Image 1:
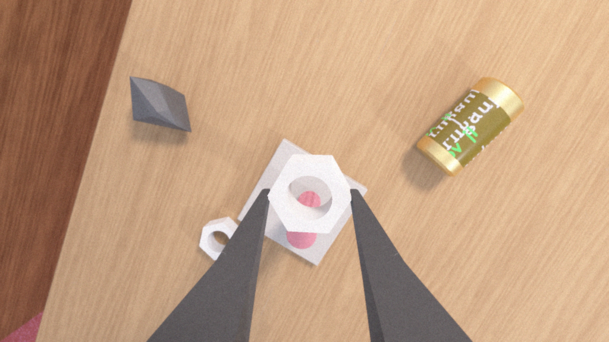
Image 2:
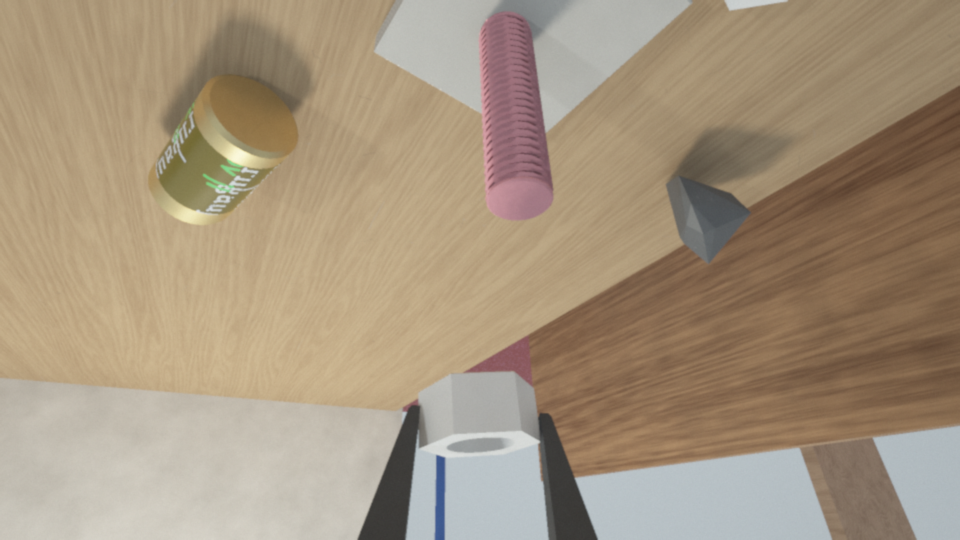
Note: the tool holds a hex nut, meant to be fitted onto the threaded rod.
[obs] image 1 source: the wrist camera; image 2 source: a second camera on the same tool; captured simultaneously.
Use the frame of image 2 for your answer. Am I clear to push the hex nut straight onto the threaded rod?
No. Tilt the hex nut's back end 3° to the left and 3° further from the camera, pivoting on its leading end. Shift the hex nut 15.9 mm to the right and 40.1 mm nearer to the camera. Then guide it straight on.
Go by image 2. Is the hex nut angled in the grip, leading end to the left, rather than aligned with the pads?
yes
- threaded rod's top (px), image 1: [301, 235]
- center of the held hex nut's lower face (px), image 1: [312, 187]
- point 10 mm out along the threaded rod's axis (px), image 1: [299, 241]
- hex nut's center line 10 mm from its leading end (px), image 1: [310, 193]
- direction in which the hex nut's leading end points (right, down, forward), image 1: [0.12, -0.26, 0.96]
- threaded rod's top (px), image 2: [520, 202]
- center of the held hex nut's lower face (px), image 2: [477, 389]
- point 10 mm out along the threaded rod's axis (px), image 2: [522, 230]
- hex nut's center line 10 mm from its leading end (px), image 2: [479, 421]
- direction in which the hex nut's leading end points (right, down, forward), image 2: [-0.07, -0.84, 0.54]
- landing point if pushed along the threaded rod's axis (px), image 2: [474, 272]
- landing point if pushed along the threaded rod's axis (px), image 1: [316, 170]
